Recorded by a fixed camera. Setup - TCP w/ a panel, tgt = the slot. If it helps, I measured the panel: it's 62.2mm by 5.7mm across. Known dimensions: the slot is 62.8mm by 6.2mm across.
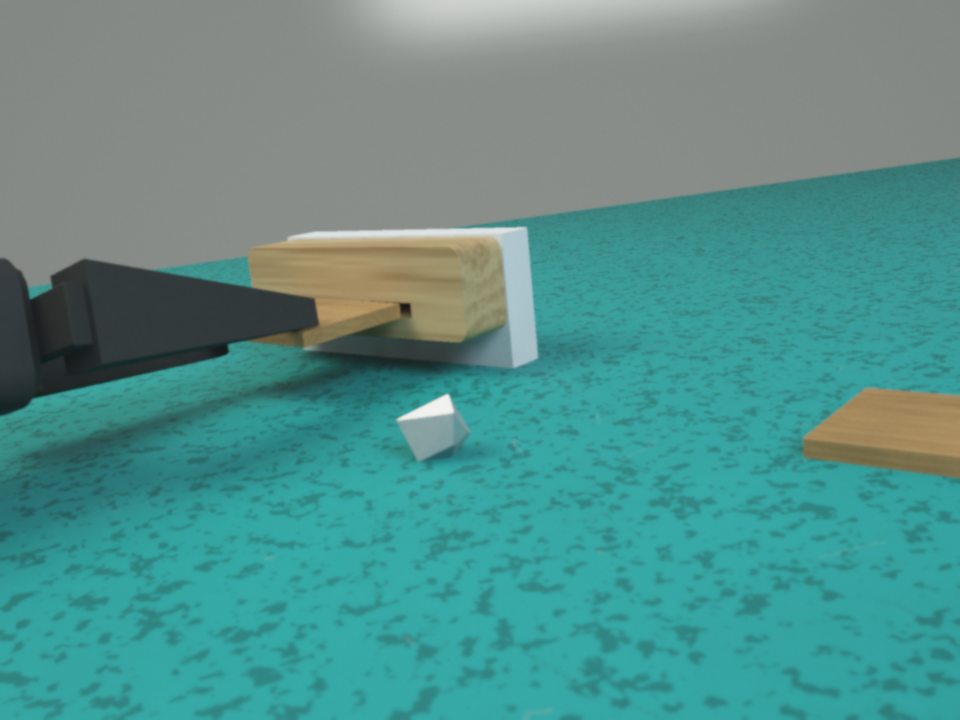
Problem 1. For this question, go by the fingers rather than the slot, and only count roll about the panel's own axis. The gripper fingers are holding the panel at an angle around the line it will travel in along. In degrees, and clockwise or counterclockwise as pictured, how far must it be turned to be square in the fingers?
15.9 degrees, counterclockwise
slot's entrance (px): (354, 308)
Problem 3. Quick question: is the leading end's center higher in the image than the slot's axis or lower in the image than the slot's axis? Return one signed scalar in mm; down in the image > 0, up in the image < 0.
-1.9
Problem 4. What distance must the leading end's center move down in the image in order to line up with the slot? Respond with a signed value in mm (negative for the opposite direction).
1.9
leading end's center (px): (343, 306)
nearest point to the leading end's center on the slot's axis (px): (349, 309)
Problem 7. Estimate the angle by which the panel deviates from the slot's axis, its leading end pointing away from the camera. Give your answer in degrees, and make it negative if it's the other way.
1.6
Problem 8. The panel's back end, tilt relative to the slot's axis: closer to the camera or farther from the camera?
closer
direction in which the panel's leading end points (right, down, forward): [0.59, -0.24, 0.77]
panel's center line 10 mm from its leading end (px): (325, 311)
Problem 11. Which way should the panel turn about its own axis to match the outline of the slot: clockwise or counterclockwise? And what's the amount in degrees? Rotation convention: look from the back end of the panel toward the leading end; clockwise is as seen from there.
1.3° counterclockwise
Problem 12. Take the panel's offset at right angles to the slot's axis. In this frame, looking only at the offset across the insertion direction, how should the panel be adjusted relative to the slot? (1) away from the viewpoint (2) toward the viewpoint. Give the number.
2
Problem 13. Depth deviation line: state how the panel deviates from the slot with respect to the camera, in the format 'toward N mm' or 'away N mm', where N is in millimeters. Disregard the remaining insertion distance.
away 3.4 mm
